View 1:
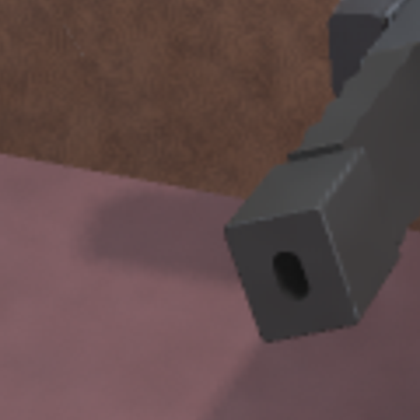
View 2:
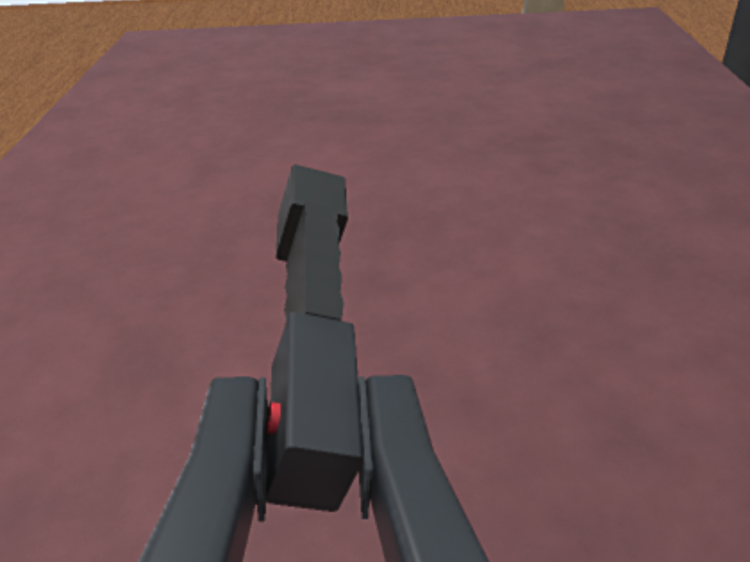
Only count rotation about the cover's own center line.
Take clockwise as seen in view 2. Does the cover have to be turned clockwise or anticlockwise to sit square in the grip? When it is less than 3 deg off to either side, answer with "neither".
Anticlockwise
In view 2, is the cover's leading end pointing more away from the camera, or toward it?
Away
